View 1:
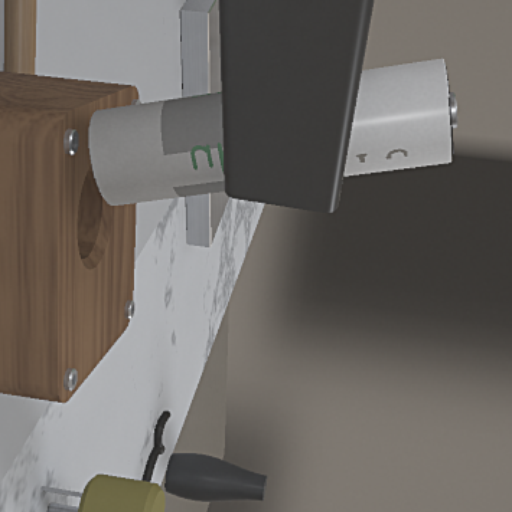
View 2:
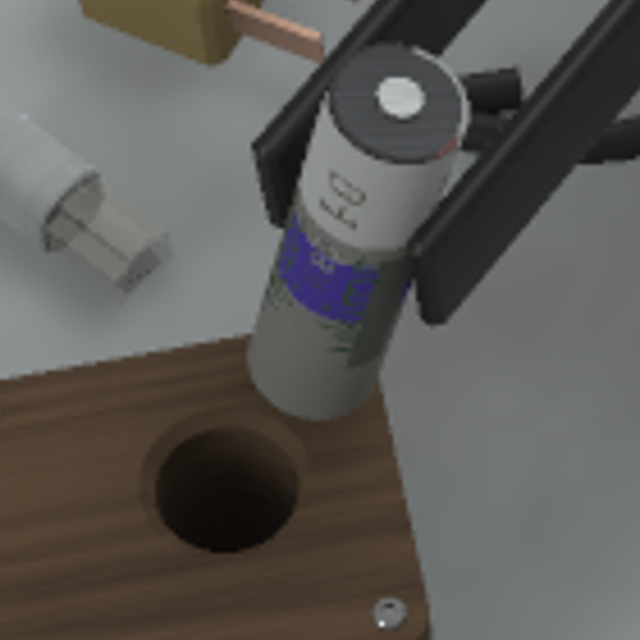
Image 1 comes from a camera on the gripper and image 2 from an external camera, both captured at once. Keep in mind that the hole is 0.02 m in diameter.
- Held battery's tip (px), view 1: [104, 158]
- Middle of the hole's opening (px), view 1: [96, 213]
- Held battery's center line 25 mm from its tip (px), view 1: [231, 141]
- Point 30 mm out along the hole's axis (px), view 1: [234, 231]
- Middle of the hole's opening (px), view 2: [225, 482]
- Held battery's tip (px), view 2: [312, 364]
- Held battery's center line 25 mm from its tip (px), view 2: [343, 269]
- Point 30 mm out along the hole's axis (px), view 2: [204, 372]
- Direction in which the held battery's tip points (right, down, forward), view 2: [-0.26, 0.43, 0.87]
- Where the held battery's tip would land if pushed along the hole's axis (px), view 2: [315, 385]
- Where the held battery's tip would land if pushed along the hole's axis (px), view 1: [76, 155]
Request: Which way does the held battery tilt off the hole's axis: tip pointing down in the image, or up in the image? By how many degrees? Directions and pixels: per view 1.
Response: Down, 14 deg
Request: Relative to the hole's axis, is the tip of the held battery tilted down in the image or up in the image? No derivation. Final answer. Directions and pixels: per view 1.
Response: Down
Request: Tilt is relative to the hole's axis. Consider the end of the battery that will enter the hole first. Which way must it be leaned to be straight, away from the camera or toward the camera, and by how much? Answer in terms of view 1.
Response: Toward the camera, 2°
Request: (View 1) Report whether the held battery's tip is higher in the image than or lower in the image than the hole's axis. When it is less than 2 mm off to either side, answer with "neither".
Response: Higher
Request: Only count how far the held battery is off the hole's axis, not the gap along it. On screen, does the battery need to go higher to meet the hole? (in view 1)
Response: No
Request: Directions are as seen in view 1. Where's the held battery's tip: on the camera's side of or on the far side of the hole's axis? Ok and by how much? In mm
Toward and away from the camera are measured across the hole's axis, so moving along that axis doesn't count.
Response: Camera's side, 16.1 mm
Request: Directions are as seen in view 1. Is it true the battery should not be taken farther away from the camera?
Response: No
